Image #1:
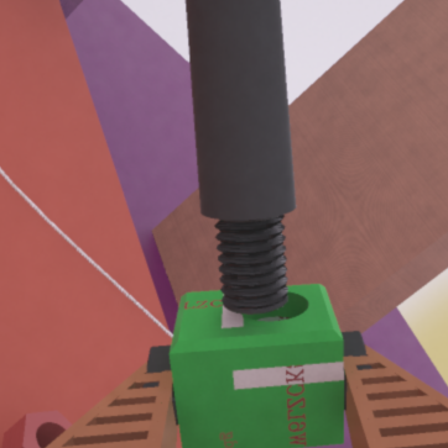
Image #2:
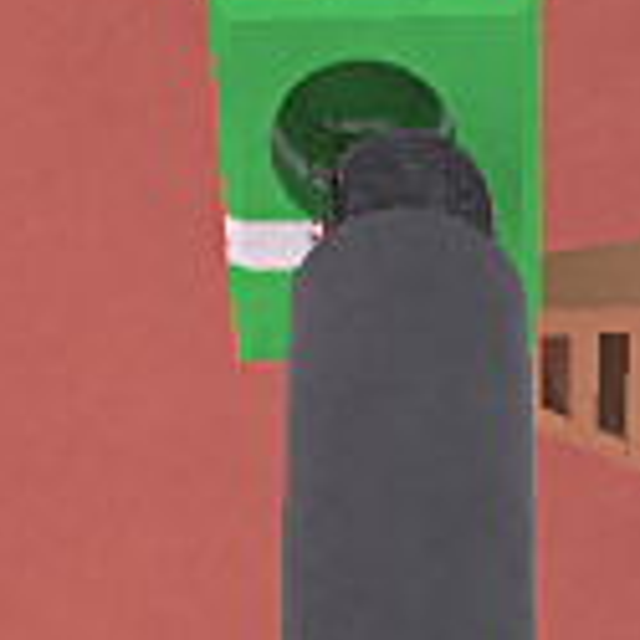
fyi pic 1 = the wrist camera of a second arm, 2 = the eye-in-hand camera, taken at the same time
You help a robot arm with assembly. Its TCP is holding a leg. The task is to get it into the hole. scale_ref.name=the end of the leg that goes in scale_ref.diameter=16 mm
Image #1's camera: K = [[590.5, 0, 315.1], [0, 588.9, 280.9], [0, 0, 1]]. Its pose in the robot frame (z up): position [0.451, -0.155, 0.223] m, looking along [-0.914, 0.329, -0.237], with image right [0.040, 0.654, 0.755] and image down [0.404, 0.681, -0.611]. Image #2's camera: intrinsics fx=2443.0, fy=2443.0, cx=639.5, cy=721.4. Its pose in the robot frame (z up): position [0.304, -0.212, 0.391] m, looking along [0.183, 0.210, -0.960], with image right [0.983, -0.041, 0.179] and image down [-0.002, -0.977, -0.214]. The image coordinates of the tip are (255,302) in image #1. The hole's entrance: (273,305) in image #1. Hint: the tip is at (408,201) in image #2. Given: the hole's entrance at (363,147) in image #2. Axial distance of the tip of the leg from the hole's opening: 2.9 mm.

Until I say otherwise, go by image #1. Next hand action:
Tilt the leg's back end 3.0° toward the camera, pivoting on its tip. Shift the leg 4.2 mm right and 4.0 mm away from the camera. Then guide it straight in.
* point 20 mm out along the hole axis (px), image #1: (269,227)
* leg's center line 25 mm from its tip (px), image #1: (247,198)
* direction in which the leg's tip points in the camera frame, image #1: [0.03, 0.94, 0.34]
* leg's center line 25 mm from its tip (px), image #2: (408,332)
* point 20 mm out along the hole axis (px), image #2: (372,245)
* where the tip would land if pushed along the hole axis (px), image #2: (406,187)
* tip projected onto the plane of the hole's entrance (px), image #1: (256,313)
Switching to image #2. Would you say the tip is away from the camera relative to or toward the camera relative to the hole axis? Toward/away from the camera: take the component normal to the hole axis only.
away
